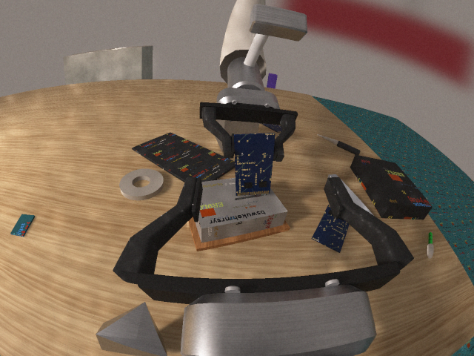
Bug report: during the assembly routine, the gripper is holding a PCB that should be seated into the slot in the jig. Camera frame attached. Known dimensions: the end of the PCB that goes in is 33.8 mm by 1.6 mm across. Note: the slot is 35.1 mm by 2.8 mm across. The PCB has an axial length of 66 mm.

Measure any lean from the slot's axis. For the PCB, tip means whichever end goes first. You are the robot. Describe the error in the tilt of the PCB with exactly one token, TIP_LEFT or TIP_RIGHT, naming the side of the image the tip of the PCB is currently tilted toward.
TIP_RIGHT

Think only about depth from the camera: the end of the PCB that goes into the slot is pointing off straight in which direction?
Away from the camera

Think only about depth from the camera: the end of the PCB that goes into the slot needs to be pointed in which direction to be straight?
Toward the camera

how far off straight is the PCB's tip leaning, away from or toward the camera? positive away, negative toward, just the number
+4°

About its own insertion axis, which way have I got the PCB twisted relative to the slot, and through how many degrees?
Clockwise, through 16 degrees.

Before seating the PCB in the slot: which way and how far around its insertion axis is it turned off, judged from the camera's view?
clockwise 16°
